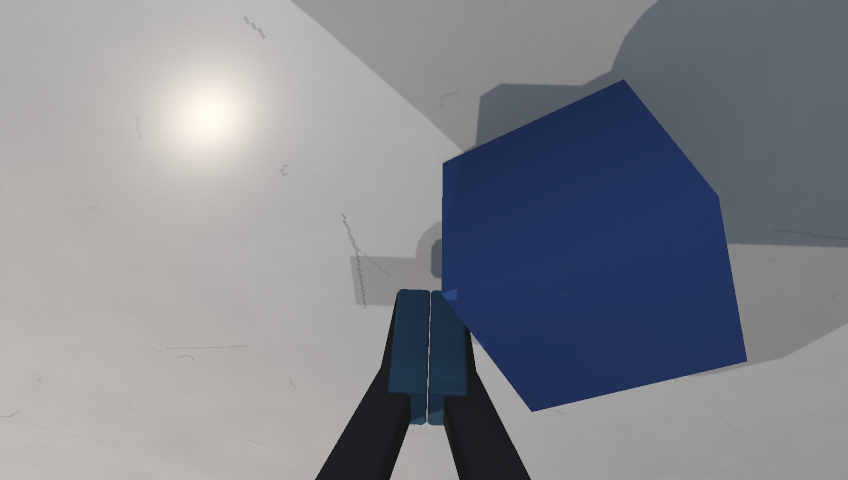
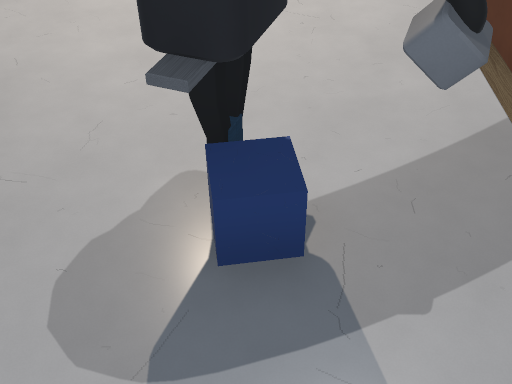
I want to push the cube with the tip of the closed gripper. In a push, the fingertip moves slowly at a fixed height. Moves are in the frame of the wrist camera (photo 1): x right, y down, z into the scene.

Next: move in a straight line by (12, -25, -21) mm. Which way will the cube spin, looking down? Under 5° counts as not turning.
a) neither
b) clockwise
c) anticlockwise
b

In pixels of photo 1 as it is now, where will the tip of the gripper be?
(482, 218)
